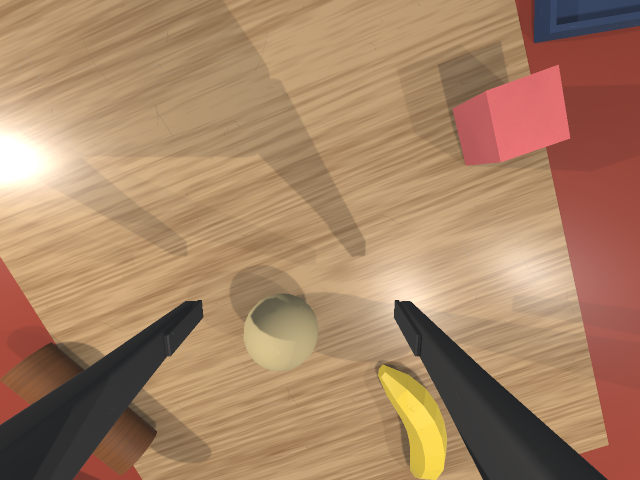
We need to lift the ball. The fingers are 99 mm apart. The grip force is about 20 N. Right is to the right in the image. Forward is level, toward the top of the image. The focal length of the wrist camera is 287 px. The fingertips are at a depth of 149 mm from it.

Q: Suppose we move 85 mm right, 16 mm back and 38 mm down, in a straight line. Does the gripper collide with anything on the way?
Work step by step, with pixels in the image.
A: Path of the gripper's tip: (298, 308) to (432, 305)
Height above the table: 44 mm to 6 mm
After 28 mm, a finger hits the ball at (256, 315).
Answer: Yes.

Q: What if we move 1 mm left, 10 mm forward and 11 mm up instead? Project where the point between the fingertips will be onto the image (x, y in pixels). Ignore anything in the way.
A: (295, 298)

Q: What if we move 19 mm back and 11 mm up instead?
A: (297, 354)
